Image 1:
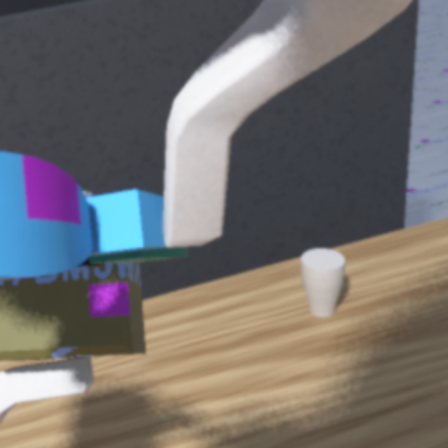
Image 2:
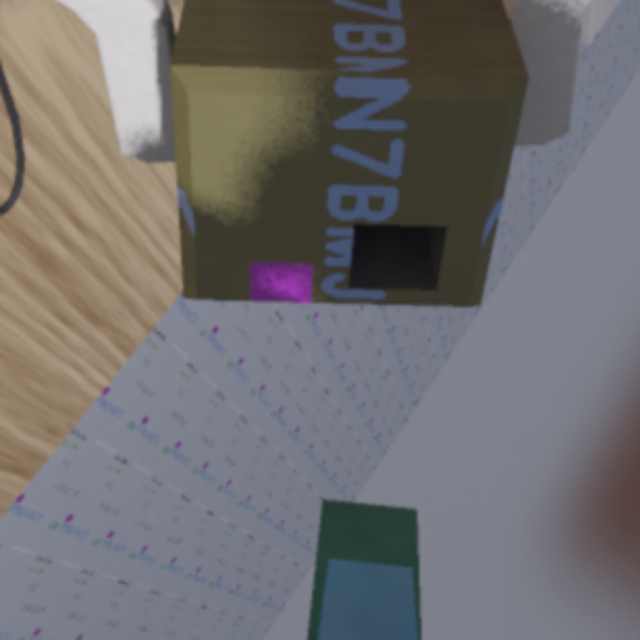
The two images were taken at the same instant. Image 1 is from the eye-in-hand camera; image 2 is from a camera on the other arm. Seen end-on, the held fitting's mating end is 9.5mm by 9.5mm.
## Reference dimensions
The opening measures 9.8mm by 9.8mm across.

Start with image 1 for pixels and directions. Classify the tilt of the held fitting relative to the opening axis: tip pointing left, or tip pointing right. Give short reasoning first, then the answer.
Tip at (162, 233)
30 mm back along its center line: (73, 229)
If it were straight, that would be at (140, 200)
The difference has a component of 70.0 px left
At about 6.74 px/mm, that's 70.0 / 6.74 = 10.4 mm
Its back end leans asin(10.4 / 30) = 20° that way, so its tip points right
Answer: Right
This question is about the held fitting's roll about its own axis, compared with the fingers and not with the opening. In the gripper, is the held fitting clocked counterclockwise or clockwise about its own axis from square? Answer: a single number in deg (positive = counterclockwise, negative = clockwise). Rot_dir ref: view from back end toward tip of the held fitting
+3
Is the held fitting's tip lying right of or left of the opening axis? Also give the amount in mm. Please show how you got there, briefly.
Tip at (162, 233), opening at (80, 243)
Gap along the axis ≈ 20.6 mm
Pushed straight in, it lands at (172, 248)
Its miss has a component of 92.0 px right
Scale that way ≈ 4.71 px/mm
Offset = 92.0 / 4.71 = 19.5 mm
Answer: Right, 19.5 mm
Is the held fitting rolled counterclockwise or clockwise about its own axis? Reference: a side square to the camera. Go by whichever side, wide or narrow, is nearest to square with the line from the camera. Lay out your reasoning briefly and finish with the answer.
Across its tip, its midline runs from (159, 208) to (164, 258)
Square to the camera, that would run from (162, 208) to (161, 258)
So it's rolled about 9° counterclockwise
Answer: Counterclockwise
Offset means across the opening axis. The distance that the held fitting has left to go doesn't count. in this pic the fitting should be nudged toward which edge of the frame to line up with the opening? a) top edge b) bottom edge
a
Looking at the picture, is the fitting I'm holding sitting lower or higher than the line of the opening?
lower
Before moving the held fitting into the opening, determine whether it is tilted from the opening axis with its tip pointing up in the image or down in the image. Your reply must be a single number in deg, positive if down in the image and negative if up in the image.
-7
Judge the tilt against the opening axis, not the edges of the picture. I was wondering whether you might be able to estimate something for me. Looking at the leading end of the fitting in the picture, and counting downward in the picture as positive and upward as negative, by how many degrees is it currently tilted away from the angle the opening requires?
-7°
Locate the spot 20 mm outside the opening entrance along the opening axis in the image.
(58, 228)
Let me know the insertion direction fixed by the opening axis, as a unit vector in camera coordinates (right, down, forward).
[0.25, 0.22, 0.94]
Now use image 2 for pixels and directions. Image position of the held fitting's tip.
(366, 541)
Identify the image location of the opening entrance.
(396, 258)
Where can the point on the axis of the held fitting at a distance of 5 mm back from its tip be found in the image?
(365, 579)
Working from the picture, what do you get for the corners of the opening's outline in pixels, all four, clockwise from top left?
(353, 223), (447, 226), (436, 290), (347, 288)
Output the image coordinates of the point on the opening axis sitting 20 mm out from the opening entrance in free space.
(412, 420)
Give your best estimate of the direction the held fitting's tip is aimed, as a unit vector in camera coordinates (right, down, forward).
[0.08, -0.25, 0.97]
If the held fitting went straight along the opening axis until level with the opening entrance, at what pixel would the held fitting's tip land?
(358, 372)
